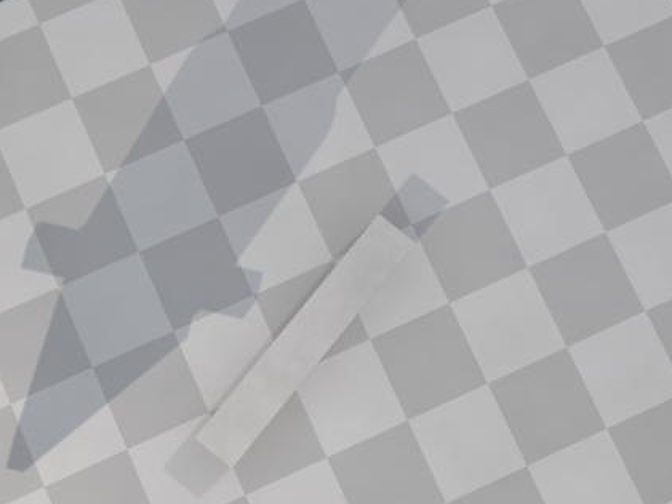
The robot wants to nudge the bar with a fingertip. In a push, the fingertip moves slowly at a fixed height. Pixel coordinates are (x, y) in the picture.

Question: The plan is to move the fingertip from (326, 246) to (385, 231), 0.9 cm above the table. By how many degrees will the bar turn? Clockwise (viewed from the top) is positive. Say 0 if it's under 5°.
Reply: 11
